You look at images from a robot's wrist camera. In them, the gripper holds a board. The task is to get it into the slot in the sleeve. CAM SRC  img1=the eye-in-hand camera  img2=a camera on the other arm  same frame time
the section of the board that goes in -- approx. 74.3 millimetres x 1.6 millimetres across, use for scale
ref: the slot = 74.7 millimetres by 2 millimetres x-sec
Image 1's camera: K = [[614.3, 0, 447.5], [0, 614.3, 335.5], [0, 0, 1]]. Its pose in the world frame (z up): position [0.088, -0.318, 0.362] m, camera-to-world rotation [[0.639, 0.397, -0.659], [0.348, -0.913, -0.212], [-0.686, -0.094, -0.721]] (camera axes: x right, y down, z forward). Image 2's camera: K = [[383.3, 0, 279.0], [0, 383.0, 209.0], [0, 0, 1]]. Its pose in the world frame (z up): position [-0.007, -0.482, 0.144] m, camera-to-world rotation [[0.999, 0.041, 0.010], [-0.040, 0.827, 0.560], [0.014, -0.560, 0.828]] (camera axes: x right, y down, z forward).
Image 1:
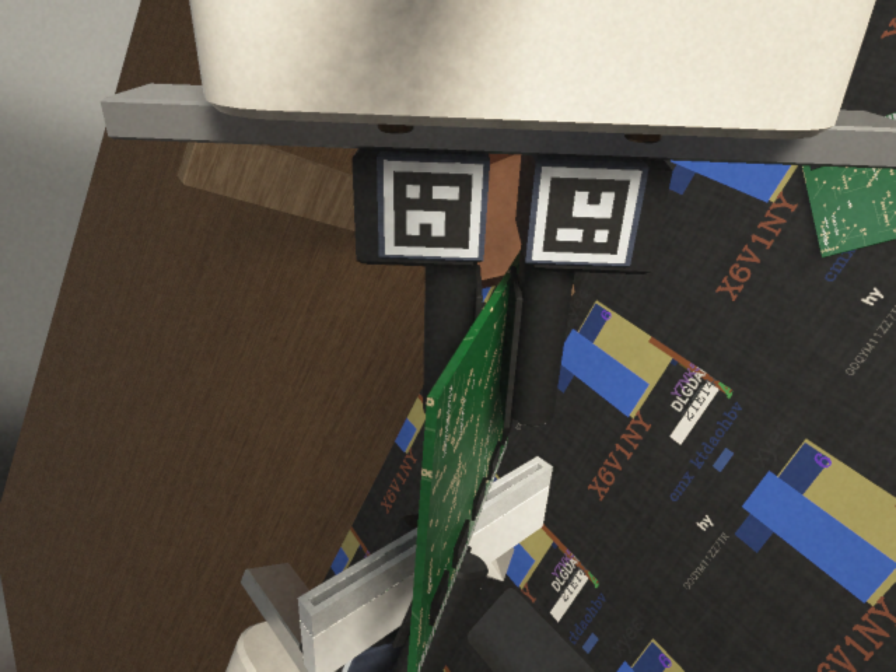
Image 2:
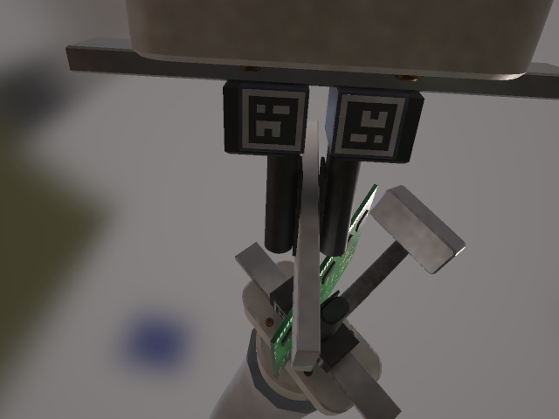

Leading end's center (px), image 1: (467, 540)
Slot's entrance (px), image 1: (442, 523)
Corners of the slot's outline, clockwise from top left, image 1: (314, 596), (535, 464), (540, 467), (319, 602)
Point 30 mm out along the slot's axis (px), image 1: (449, 428)
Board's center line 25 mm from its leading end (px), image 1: (477, 460)
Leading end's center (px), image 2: (330, 253)
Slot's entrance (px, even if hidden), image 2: (302, 250)
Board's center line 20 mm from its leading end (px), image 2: (325, 275)
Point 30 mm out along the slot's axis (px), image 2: (296, 283)
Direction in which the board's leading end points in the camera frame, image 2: [0.00, -0.54, -0.84]
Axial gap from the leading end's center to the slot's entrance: 4 mm
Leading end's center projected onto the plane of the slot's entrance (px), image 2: (332, 249)
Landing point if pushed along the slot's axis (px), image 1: (466, 550)
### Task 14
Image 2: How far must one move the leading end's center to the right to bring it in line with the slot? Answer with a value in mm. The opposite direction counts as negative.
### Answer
-10
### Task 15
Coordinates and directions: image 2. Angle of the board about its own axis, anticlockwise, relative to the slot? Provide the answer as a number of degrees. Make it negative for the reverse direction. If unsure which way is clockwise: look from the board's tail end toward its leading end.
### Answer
+31
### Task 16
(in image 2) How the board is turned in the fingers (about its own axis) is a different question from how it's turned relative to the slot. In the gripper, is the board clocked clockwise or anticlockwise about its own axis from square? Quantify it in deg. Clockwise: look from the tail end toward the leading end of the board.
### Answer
17° clockwise
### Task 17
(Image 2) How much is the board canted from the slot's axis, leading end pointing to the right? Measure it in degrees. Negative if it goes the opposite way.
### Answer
-2
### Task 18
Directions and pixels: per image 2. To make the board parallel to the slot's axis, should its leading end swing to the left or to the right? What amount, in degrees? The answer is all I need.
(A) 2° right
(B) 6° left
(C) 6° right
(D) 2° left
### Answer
A
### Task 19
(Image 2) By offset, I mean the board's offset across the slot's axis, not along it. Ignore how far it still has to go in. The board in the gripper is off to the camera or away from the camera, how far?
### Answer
Away from the camera, 4 mm.
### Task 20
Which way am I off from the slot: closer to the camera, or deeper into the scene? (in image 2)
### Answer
Deeper into the scene.
